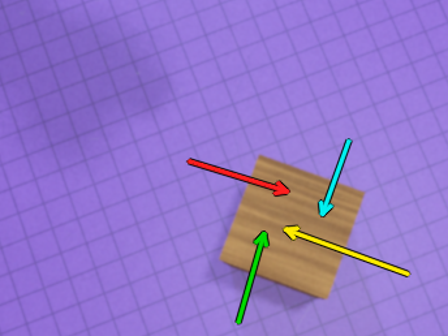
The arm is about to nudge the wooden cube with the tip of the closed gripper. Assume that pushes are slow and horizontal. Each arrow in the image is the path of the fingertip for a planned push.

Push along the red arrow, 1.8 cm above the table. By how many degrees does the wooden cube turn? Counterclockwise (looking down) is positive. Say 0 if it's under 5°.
-26

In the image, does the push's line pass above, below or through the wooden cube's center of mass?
Above it

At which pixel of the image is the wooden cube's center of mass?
(290, 232)

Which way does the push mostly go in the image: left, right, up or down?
right
